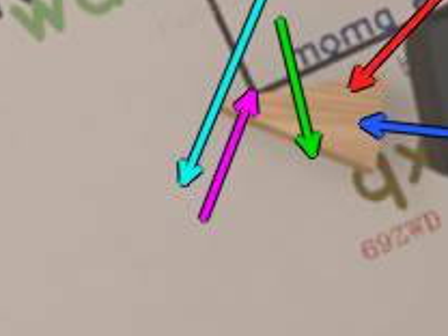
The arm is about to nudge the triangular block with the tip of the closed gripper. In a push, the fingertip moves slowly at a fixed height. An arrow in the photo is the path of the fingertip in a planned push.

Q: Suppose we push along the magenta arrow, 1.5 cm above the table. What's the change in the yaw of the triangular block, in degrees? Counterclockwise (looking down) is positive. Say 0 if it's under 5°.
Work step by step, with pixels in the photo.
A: The push goes from (203, 218) to (252, 93).
In the photo, it goes mostly up.
The center of mass is at (323, 118).
The push's line passes left of the center of mass.
Pushing up, left of the center of mass, turns it clockwise.
Answer: -36
